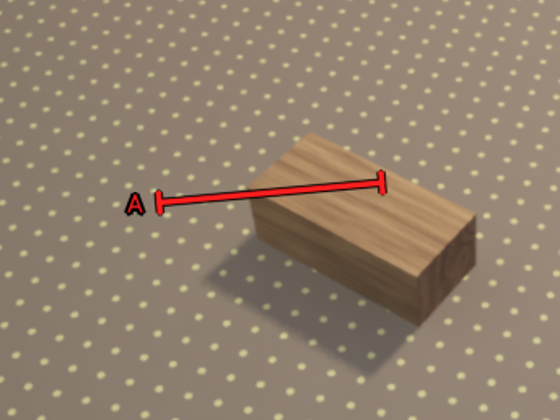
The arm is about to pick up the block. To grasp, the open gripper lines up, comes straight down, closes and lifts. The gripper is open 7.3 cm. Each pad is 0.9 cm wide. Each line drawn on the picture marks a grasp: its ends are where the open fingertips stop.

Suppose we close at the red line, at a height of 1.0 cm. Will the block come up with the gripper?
No.
